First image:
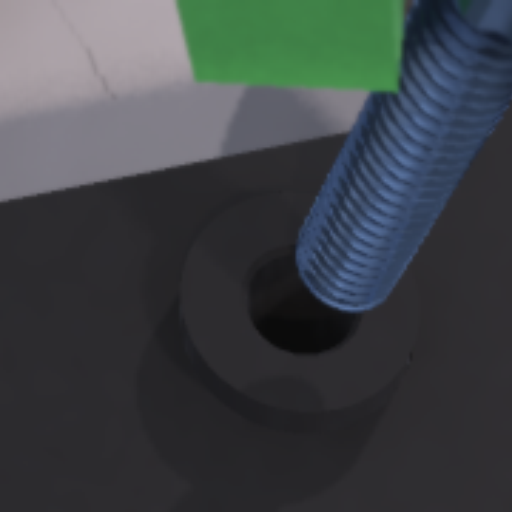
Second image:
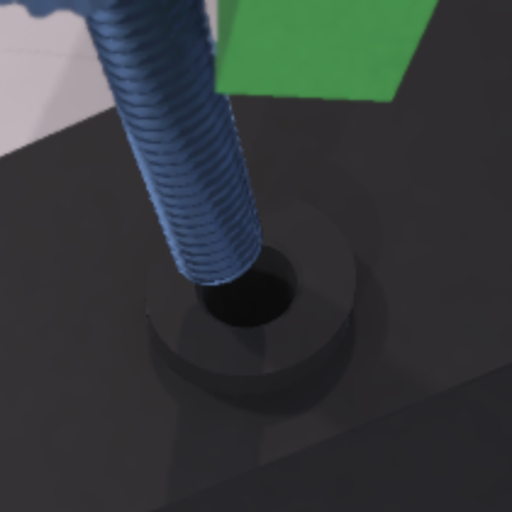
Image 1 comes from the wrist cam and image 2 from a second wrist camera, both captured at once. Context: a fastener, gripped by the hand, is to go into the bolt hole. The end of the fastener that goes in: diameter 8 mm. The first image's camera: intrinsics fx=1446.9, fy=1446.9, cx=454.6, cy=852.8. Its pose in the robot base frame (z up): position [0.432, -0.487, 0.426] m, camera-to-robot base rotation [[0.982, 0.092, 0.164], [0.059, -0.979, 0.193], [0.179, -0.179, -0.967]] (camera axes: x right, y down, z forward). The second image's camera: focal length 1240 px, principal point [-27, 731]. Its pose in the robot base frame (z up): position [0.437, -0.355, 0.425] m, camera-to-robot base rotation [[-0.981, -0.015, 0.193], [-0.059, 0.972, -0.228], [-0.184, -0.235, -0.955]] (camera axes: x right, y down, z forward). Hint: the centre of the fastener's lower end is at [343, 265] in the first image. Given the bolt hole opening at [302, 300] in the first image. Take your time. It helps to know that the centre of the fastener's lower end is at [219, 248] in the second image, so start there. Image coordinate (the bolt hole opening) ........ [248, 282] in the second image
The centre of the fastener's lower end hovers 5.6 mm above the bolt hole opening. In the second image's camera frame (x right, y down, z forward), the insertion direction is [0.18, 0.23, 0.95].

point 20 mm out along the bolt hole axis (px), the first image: [325, 134]
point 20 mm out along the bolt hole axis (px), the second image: [256, 130]
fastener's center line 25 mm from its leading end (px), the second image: [151, 33]
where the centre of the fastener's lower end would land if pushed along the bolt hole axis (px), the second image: [218, 284]
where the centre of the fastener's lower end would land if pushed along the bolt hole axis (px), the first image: [336, 305]

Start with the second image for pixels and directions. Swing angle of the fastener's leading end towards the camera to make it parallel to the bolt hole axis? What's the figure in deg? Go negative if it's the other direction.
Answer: -1

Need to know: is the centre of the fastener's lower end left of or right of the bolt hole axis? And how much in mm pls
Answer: left, 2.7 mm

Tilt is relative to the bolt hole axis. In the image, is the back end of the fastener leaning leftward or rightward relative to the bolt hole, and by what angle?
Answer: Leftward, 11°

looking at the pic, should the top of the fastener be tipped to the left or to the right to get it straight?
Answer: right
